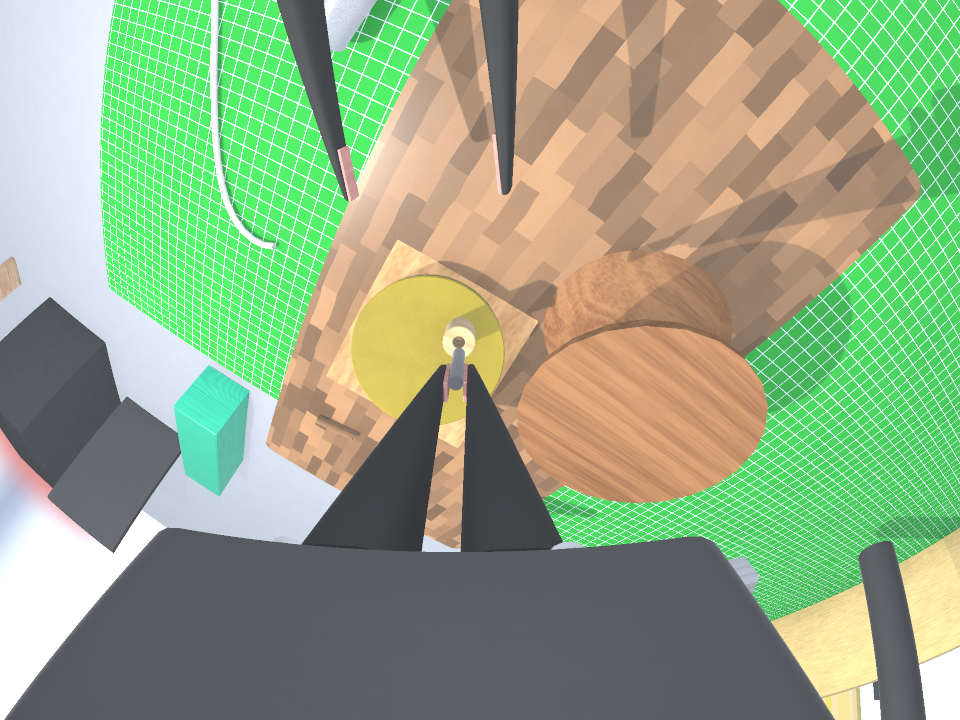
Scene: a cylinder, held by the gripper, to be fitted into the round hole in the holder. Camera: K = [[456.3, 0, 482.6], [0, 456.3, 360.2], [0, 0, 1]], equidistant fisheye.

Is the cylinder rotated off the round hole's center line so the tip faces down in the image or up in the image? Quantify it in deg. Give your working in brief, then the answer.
Tip at (459, 353)
30 mm back along its center line: (456, 374)
If it were straight, that would be at (456, 374)
The difference has a component of 0.1 px down in the image
At about 2.63 px/mm, that's 0.1 / 2.63 = 0.0 mm
Its tail end leans asin(0.0 / 30) = 0° that way
So: 0 degrees

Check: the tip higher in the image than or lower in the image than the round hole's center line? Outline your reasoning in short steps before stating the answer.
Tip at (459, 353), round hole at (459, 342)
Gap along the axis ≈ 43.9 mm
Pushed straight in, it lands at (461, 332)
Its miss has a component of 9.7 px up in the image
Scale that way ≈ 1.87 px/mm
Offset = 9.7 / 1.87 = 5.2 mm
So: Higher

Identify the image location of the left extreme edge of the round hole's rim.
(452, 342)

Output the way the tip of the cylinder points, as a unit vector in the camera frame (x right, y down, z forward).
[-0.02, -0.26, 0.96]
